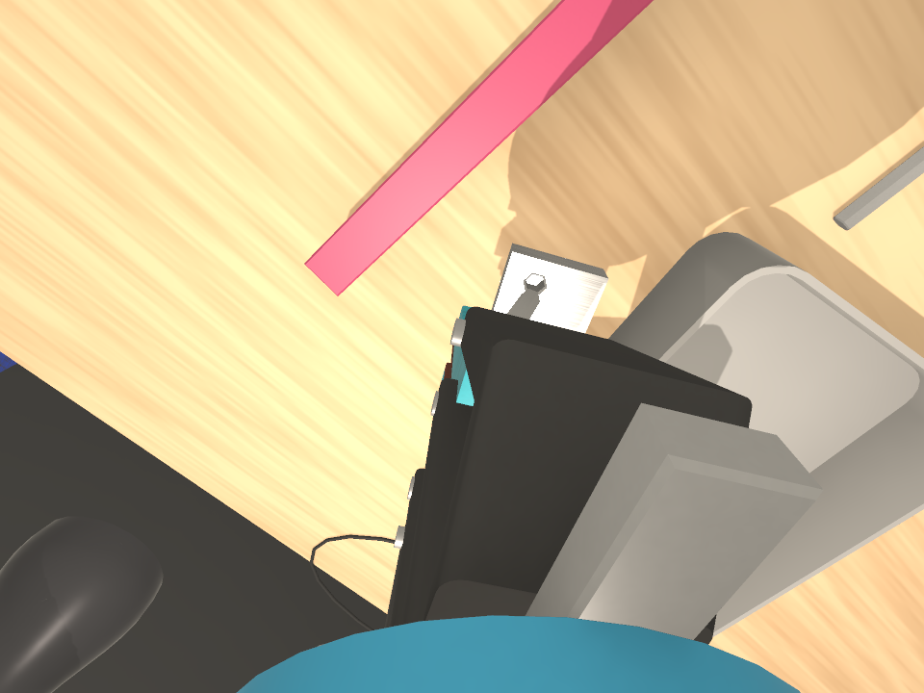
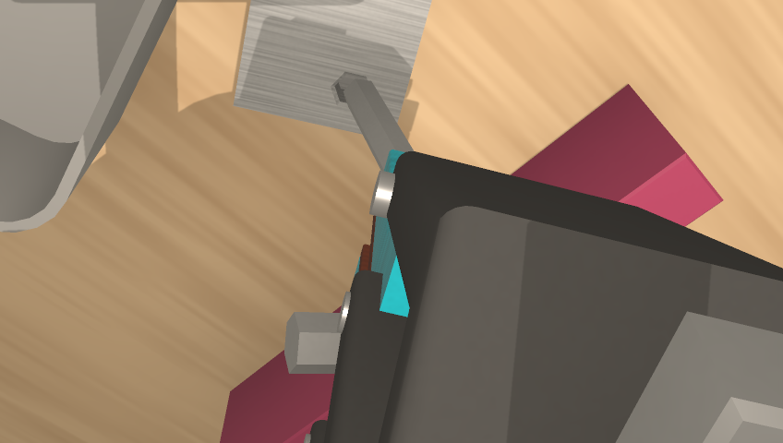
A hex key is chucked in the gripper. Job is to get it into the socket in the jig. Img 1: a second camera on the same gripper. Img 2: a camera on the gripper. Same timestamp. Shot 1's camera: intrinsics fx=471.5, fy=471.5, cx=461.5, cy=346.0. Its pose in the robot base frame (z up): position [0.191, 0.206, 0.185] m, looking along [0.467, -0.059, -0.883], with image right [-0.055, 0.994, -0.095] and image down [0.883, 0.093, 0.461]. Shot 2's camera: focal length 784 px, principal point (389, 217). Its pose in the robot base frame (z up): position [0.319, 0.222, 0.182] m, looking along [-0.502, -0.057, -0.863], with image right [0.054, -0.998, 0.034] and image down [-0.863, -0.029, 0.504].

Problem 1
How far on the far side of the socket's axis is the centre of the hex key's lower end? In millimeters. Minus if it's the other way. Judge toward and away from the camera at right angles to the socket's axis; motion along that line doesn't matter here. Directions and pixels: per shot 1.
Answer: 2.2

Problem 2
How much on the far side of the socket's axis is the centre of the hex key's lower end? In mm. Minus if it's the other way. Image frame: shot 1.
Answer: 2.2

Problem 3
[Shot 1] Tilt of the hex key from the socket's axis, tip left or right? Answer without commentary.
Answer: right

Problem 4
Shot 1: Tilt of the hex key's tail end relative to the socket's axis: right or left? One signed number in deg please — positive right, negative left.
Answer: -12

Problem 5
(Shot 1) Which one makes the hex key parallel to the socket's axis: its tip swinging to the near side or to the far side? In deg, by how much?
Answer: near side, 6 degrees

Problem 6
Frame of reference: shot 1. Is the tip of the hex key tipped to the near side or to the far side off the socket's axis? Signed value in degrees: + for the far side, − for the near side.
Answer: 6
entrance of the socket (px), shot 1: (535, 284)
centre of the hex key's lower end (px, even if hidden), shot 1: (530, 297)
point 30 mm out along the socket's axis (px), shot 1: (538, 315)
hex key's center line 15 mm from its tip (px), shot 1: (522, 310)
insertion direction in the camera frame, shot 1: [0.10, -0.46, 0.88]
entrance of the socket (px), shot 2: (351, 91)
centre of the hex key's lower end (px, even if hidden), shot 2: (359, 92)
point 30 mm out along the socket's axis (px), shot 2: (350, 147)
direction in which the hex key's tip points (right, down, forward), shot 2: [-0.26, -0.54, 0.80]
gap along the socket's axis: 7.7 mm
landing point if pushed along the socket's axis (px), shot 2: (359, 80)
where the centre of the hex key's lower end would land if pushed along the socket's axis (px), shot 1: (529, 290)
